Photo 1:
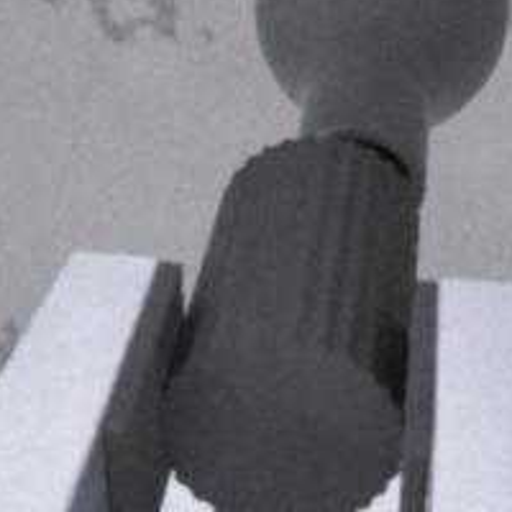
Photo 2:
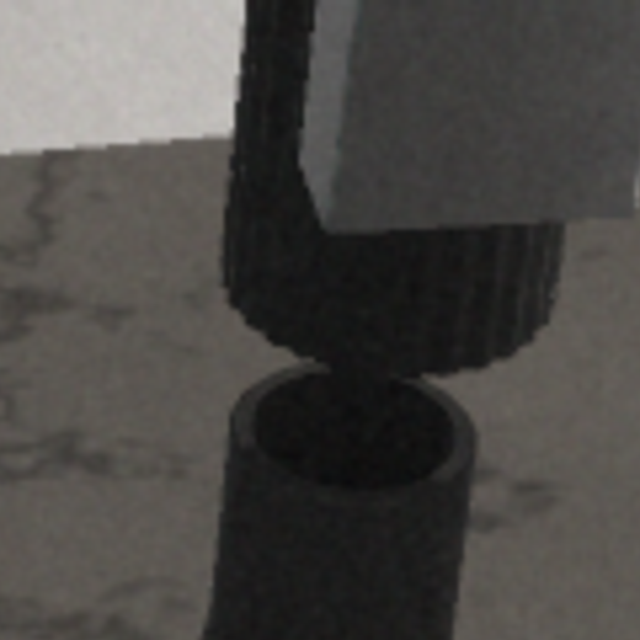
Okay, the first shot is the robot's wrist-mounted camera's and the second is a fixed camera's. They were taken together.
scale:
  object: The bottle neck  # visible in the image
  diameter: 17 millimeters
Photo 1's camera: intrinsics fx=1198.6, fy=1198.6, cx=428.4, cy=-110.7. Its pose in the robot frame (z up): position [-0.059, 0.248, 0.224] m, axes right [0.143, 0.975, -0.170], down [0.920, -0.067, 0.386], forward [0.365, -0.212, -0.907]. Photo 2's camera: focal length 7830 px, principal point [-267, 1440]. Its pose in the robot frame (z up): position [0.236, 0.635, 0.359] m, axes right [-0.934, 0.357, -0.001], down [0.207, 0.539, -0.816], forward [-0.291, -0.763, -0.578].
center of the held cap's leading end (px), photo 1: [320, 220]
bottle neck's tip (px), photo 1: [356, 186]
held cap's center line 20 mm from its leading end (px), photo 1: [296, 348]
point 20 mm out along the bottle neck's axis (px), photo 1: [340, 300]
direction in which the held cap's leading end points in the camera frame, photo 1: [0.03, -0.38, 0.93]
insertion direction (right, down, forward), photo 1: [0.03, -0.38, 0.93]
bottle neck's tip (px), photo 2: [354, 429]
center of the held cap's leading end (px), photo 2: [387, 281]
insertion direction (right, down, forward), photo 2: [-0.04, 0.73, 0.68]
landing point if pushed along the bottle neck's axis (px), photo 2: [373, 398]
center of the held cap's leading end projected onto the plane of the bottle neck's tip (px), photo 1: [329, 170]
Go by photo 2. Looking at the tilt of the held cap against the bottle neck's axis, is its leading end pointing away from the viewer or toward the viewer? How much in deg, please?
0.0 degrees
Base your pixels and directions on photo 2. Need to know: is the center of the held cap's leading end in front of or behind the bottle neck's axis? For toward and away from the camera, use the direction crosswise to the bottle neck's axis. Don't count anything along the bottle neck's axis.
behind
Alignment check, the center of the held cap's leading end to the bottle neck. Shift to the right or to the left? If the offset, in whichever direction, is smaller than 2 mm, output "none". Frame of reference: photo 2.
none
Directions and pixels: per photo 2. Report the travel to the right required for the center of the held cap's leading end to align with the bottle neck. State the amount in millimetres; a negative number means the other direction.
-1.1
